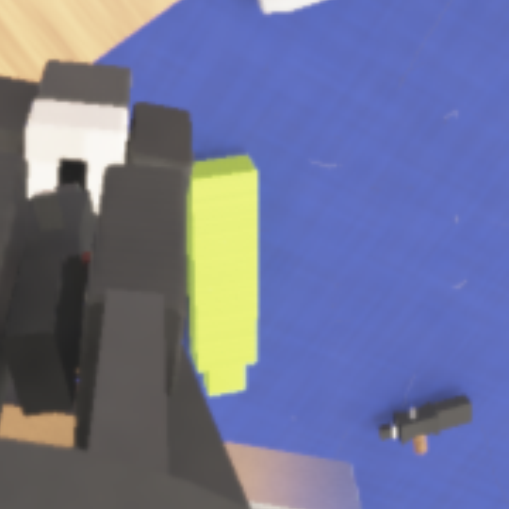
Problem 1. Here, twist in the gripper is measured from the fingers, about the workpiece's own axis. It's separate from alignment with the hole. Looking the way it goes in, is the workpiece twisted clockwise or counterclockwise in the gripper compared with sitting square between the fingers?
It's twisted counterclockwise in the gripper.
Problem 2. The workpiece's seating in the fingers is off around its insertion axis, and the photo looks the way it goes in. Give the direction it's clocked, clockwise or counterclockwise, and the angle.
counterclockwise, 15°
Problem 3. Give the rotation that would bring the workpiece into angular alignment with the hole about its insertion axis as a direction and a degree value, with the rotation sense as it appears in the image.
clockwise 15 deg
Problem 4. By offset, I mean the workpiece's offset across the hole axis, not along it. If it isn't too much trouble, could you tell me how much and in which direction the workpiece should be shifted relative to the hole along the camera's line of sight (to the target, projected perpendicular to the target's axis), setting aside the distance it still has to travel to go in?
2.4 mm away from the camera
